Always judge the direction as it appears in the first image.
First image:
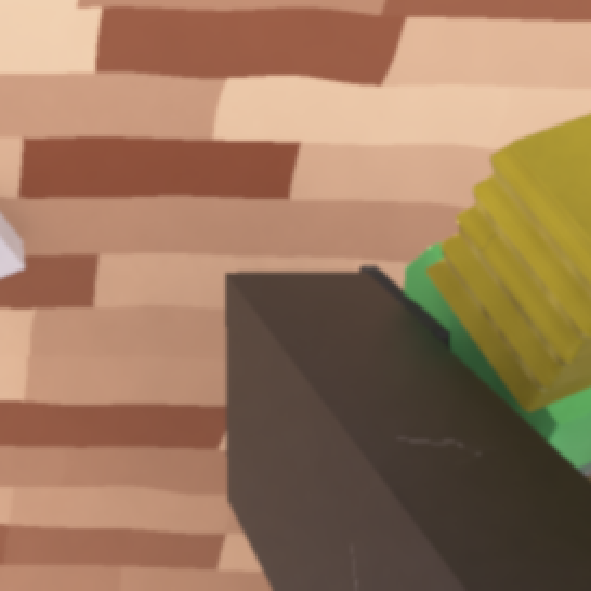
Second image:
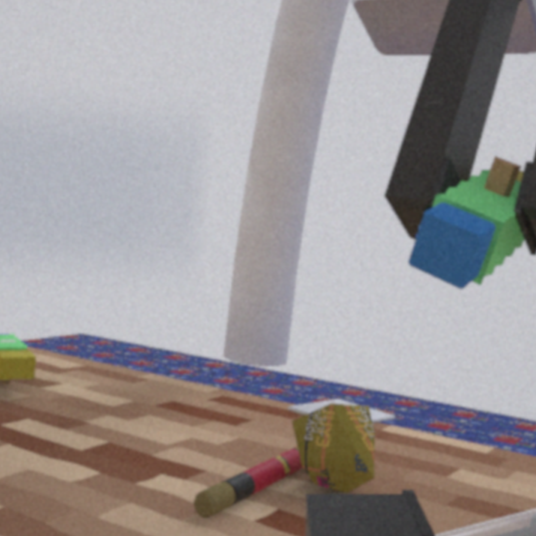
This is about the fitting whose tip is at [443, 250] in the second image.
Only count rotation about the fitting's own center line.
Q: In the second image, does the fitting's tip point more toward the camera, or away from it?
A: Toward

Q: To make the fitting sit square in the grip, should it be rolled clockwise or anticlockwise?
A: Clockwise
